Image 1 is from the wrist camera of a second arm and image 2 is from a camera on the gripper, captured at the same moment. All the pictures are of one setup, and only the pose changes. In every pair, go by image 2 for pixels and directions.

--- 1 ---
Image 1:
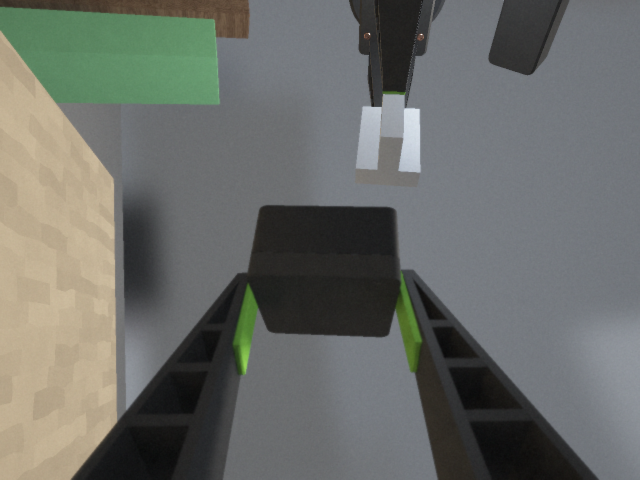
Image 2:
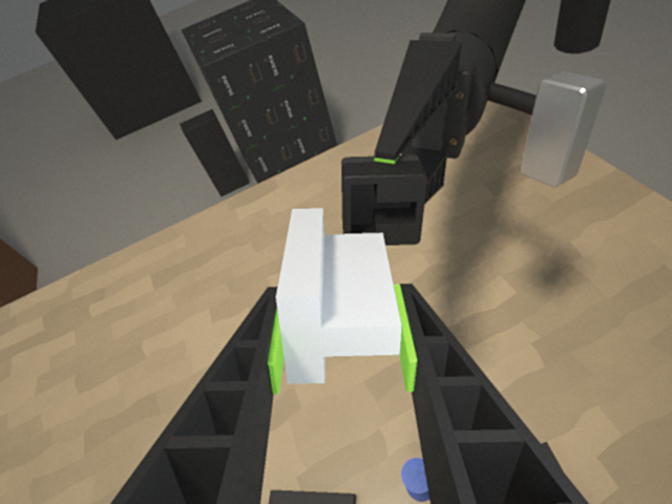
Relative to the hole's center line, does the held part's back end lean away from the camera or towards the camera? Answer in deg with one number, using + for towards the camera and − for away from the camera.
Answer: 4
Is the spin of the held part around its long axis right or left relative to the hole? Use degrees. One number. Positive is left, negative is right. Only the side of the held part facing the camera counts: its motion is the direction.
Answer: 0
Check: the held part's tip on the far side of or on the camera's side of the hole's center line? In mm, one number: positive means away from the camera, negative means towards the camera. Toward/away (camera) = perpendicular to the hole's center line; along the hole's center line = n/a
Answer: -27.1
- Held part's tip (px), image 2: x=338, y=246
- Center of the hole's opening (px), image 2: x=383, y=213
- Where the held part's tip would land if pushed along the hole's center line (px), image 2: x=335, y=170
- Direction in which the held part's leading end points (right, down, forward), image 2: [-0.01, -0.53, 0.85]
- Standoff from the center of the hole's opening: 62.6 mm

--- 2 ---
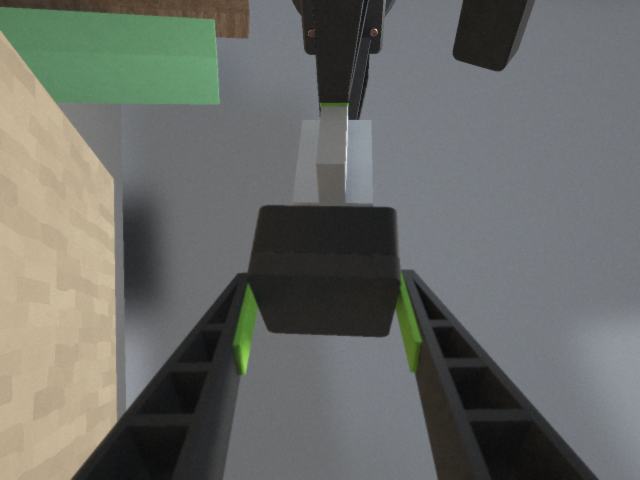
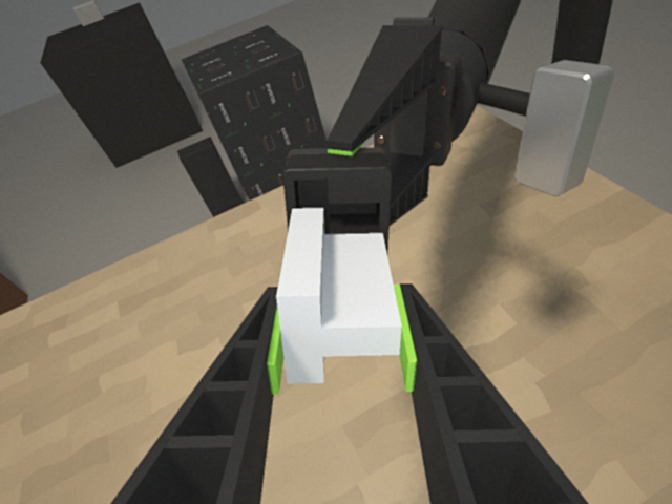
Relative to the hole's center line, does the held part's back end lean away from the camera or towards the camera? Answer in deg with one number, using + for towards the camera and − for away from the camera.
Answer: 0
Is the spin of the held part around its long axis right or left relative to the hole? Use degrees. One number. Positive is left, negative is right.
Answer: 0
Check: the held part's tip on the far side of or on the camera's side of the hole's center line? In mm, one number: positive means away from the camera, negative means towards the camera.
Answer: 0.0
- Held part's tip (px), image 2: x=338, y=246
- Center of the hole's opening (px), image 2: x=338, y=217
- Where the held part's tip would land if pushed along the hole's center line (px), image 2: x=338, y=217
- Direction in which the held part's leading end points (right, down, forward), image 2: [-0.01, -0.53, 0.85]
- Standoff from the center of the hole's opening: 22.3 mm

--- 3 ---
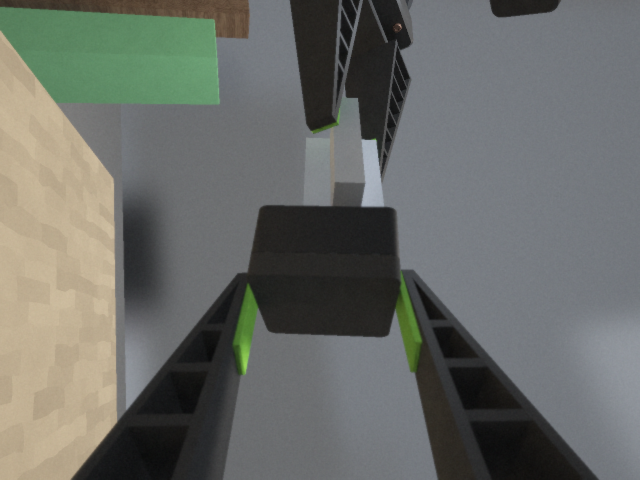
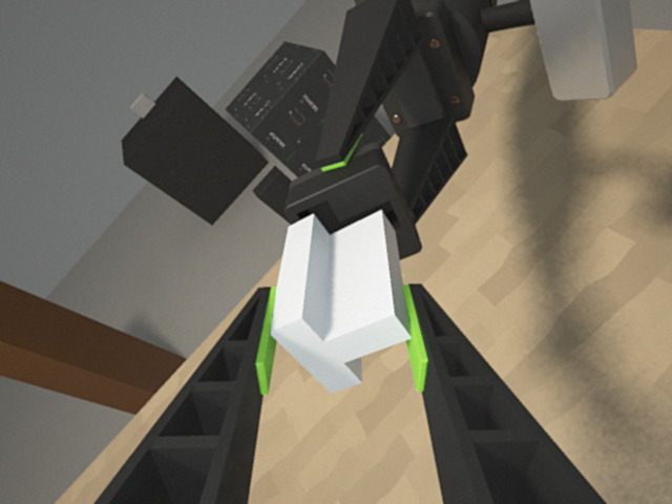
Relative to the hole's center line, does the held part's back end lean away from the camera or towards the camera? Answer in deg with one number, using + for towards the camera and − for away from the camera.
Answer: -4
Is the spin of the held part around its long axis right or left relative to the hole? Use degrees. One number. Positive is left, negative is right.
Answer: 5
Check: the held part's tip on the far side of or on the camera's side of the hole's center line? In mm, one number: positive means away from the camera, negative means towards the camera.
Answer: -4.8
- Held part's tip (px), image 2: x=349, y=239
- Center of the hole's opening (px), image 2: x=355, y=231
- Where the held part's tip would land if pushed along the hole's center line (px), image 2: x=348, y=220
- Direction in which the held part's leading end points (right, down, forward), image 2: [0.02, -0.61, 0.79]
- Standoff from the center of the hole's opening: 13.6 mm
